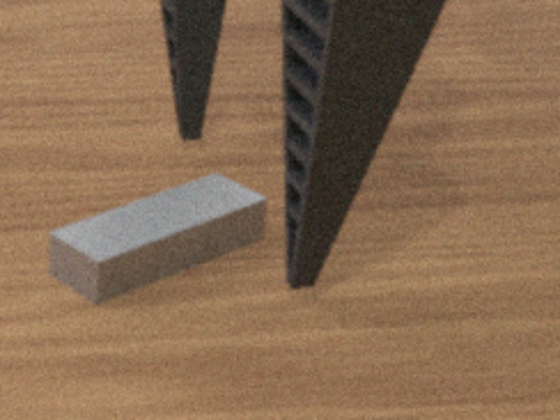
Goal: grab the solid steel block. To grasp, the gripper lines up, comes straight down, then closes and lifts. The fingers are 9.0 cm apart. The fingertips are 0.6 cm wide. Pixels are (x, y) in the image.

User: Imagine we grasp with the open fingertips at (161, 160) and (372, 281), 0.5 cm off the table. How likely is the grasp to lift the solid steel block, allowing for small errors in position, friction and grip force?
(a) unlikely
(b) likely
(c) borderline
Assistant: c
